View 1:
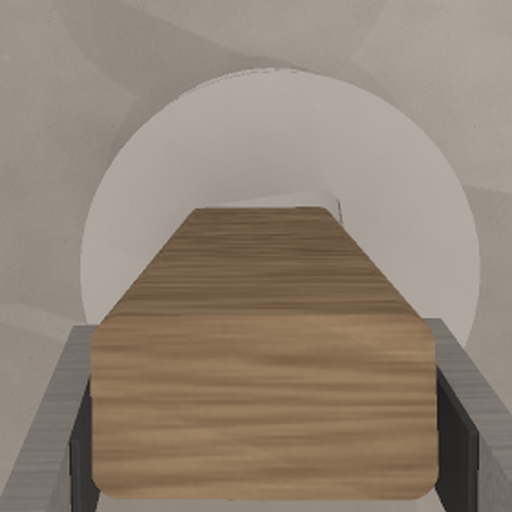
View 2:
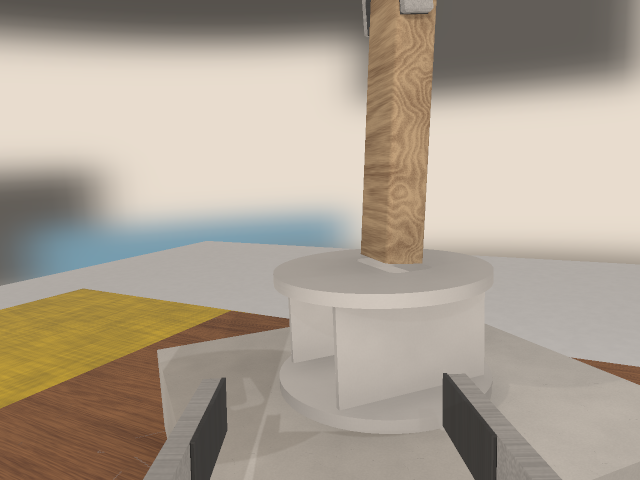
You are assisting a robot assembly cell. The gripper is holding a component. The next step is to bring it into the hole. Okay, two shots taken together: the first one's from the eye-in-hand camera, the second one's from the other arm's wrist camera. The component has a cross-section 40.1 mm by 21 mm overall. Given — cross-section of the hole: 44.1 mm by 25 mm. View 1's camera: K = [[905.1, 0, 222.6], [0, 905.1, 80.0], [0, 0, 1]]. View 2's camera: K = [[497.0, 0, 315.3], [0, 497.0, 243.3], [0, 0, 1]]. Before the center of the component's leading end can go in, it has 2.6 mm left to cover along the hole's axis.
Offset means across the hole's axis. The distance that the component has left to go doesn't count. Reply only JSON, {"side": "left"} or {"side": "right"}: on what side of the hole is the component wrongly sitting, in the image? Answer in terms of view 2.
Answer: {"side": "left"}

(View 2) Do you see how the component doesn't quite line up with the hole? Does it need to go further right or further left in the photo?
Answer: It needs to go further right.

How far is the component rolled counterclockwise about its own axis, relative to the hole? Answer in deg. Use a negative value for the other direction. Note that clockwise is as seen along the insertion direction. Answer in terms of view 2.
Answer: -7

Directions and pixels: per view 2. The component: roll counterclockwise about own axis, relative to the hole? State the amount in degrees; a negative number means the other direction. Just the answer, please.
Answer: -7

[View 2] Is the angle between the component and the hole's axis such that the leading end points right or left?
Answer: left

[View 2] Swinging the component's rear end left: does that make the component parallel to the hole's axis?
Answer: yes

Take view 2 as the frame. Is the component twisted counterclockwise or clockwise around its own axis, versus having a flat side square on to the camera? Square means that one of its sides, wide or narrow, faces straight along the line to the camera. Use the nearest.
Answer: counterclockwise

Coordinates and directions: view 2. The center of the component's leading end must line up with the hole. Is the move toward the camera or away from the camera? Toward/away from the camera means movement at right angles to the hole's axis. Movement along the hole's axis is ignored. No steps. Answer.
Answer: toward

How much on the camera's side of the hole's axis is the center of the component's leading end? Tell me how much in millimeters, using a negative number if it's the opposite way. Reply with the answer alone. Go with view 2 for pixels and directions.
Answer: -1.5

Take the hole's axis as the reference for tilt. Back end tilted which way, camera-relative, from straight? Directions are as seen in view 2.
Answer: Away from the camera.

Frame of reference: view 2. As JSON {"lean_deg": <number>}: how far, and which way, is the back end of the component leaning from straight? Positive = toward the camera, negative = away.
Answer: {"lean_deg": -3}
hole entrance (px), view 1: [266, 241]
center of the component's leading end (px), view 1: [260, 245]
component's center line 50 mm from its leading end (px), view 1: [260, 273]
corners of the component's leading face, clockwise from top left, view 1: [188, 208], [331, 206], [333, 282], [188, 283]
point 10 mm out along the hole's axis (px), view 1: [267, 249]
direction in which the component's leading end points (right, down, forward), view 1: [0.04, 0.05, 1.00]
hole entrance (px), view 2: [392, 263]
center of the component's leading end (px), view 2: [389, 258]
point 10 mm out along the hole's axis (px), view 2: [391, 245]
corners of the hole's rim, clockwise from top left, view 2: [353, 259], [391, 254], [436, 267], [393, 273]
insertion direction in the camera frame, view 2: [0.05, 0.99, 0.16]
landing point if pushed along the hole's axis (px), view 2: [390, 262]
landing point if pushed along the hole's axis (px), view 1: [259, 243]

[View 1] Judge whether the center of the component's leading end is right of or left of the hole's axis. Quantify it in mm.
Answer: left, 1.8 mm

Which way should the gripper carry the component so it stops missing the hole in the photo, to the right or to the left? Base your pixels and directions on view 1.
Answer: It should carry it to the right.
